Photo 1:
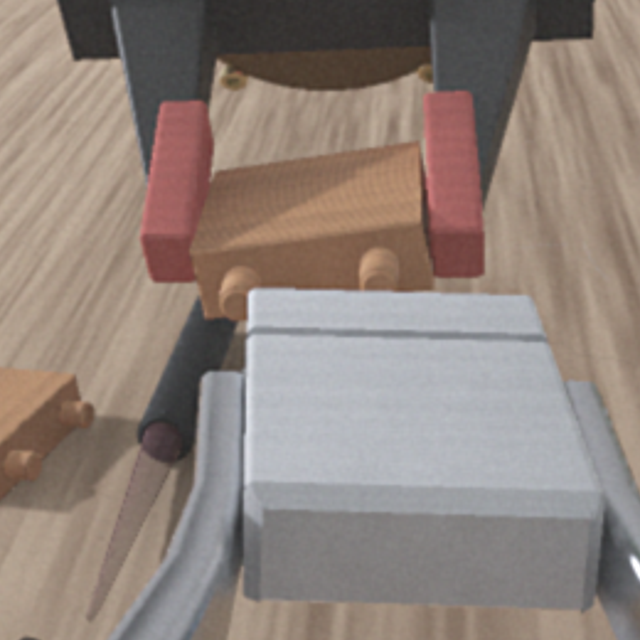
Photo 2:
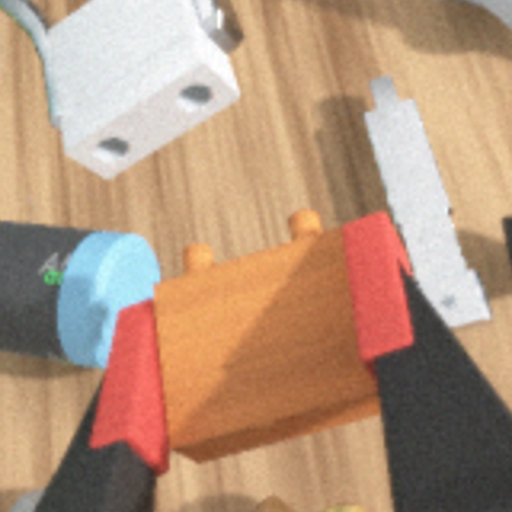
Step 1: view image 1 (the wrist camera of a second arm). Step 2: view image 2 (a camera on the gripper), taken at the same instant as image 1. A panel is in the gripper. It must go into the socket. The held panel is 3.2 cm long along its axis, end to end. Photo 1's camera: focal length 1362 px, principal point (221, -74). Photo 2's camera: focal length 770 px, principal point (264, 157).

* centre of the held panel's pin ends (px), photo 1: (307, 296)
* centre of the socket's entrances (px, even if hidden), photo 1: (388, 342)
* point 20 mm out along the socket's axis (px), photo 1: (374, 250)
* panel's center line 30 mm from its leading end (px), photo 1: (321, 190)
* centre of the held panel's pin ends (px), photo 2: (248, 232)
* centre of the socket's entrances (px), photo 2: (152, 124)
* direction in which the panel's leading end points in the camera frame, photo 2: [-0.18, -0.81, 0.56]
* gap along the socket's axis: 0.0235 m
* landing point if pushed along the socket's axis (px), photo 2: (215, 124)
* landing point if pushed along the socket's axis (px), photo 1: (314, 410)
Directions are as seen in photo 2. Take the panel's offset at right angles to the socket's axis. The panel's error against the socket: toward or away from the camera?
Away
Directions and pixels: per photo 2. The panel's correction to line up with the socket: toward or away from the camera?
Toward
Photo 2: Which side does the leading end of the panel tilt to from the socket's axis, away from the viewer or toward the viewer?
toward
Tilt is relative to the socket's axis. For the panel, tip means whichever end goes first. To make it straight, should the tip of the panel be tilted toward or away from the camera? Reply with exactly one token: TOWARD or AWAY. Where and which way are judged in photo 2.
AWAY
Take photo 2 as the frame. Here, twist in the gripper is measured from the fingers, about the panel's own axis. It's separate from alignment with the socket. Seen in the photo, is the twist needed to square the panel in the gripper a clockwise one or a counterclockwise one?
It's a counterclockwise twist.
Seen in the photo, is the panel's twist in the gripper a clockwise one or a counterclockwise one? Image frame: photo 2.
It's a clockwise twist.
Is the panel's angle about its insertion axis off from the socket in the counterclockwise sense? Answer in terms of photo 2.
No.
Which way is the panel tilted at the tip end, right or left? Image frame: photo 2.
Right
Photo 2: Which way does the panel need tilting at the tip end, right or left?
Left
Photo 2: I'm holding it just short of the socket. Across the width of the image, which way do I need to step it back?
To the left.
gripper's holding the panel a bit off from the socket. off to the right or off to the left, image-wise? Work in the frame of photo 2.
to the right
